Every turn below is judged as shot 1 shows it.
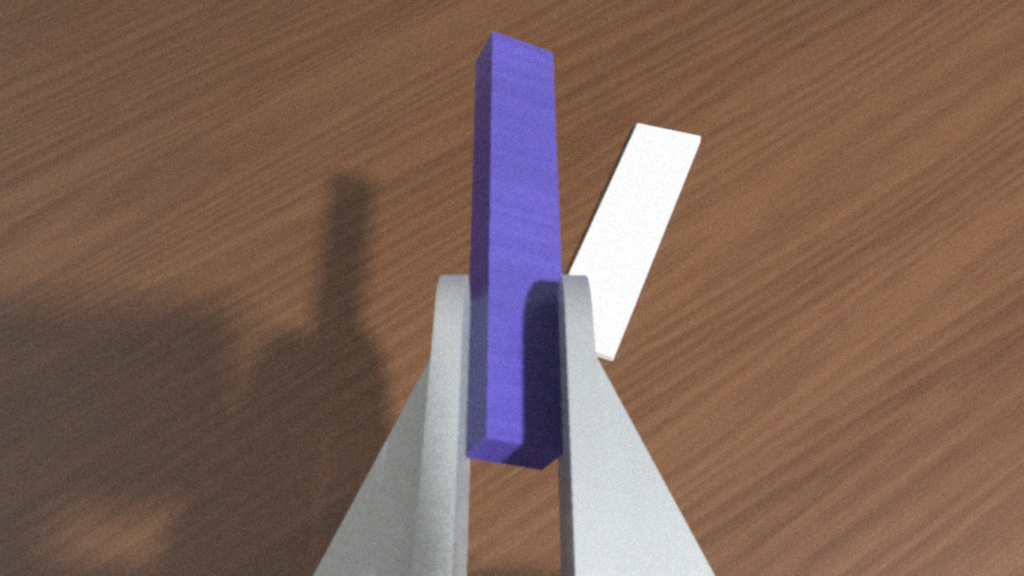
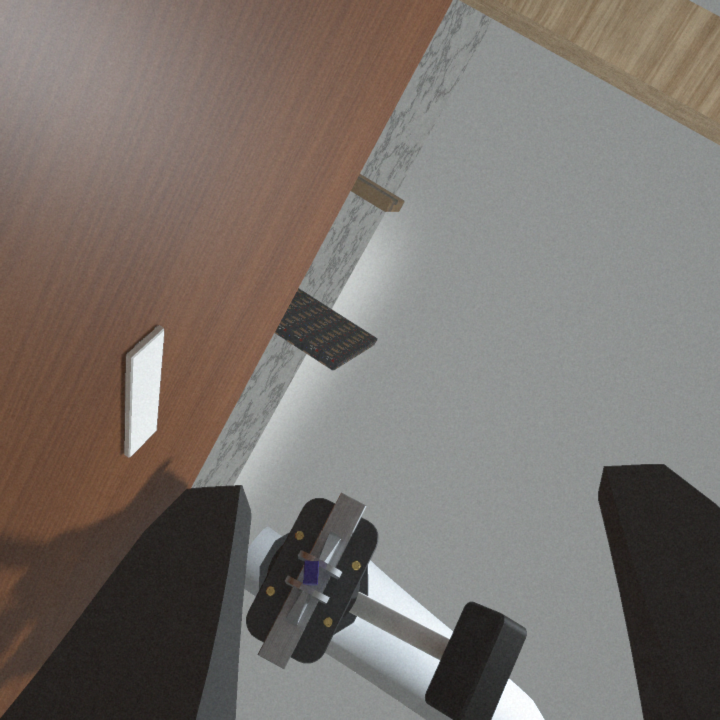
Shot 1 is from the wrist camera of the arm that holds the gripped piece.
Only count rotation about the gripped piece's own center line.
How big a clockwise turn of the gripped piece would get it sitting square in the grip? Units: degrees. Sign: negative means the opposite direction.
-25
